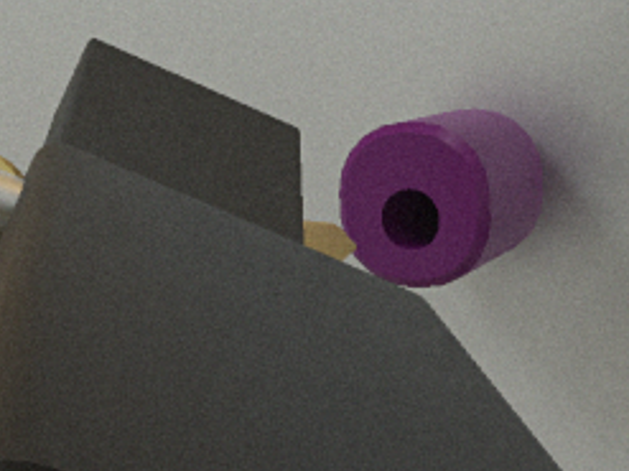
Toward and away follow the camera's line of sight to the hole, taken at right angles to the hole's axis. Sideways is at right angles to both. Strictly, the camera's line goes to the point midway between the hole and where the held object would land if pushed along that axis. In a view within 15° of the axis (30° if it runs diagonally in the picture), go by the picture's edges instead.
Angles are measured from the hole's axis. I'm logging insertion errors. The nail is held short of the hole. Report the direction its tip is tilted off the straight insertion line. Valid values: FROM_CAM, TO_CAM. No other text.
FROM_CAM
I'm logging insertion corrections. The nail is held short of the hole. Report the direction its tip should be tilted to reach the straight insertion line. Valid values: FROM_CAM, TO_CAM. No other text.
TO_CAM
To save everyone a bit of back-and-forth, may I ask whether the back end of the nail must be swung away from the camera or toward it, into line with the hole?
Away
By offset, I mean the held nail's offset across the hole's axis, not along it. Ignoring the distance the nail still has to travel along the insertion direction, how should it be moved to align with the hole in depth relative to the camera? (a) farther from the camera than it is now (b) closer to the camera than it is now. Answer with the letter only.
b
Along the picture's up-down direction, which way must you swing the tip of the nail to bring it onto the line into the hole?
Upward
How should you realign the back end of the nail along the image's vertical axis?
Tilt it down
